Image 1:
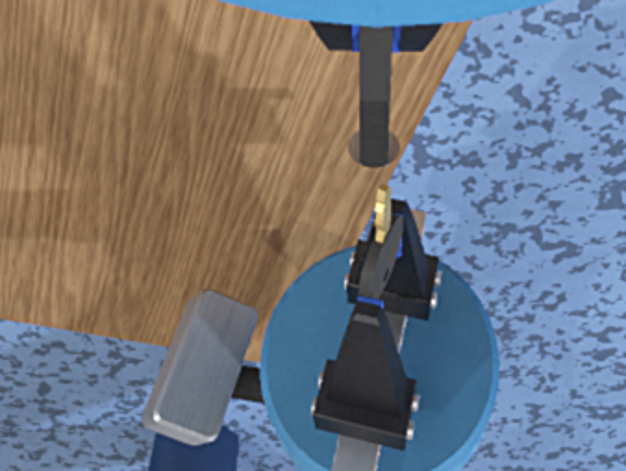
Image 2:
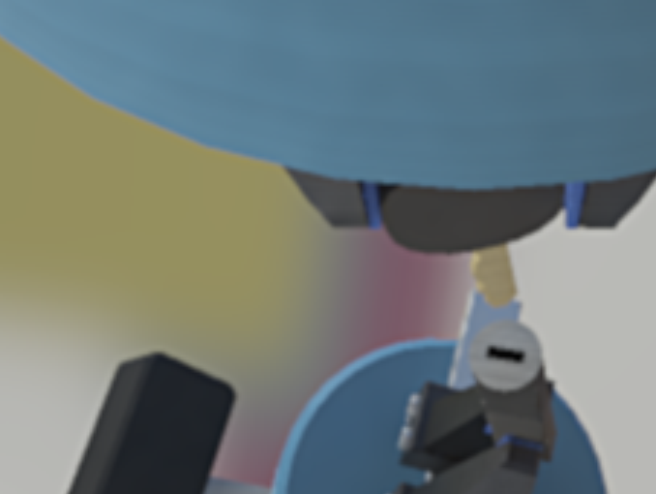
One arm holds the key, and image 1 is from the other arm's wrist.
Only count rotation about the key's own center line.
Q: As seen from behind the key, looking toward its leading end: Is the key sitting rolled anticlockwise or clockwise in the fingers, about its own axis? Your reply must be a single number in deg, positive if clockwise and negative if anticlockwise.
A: -10

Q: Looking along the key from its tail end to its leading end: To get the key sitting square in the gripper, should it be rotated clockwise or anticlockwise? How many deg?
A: clockwise, 10°

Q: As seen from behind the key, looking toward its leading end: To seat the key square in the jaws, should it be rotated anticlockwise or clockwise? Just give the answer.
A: clockwise
